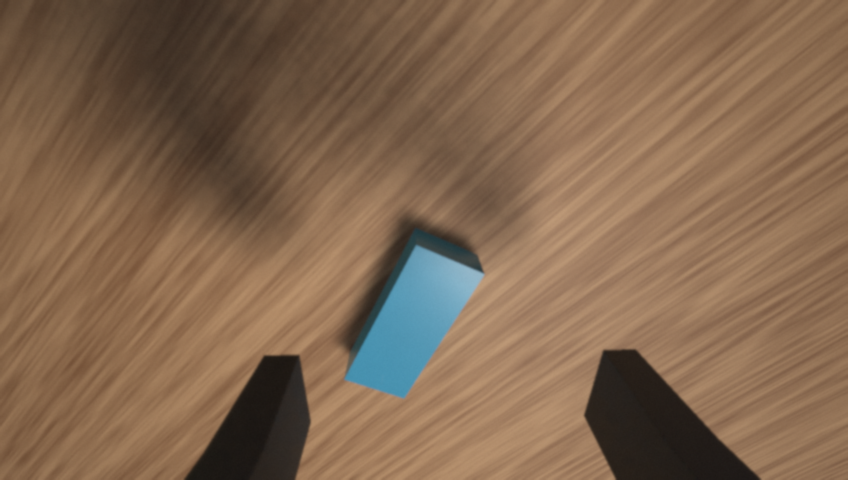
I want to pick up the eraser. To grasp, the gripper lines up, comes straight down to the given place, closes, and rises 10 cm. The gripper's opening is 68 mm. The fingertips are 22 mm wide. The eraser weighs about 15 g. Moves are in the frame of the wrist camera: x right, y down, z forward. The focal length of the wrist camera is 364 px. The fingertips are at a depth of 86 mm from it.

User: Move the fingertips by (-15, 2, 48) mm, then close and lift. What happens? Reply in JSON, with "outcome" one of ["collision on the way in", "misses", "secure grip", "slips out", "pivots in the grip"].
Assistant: {"outcome": "secure grip"}

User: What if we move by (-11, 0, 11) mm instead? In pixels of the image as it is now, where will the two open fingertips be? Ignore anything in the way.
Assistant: (276, 373) and (532, 368)

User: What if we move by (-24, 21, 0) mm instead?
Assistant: (204, 479) and (494, 471)

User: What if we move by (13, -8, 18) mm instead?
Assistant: (374, 335) and (610, 332)

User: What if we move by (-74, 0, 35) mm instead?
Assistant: (115, 346) and (324, 343)

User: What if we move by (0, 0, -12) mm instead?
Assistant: (286, 414) and (618, 407)

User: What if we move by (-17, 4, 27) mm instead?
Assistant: (280, 368) and (499, 364)

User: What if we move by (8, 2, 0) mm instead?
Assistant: (339, 399) and (625, 393)
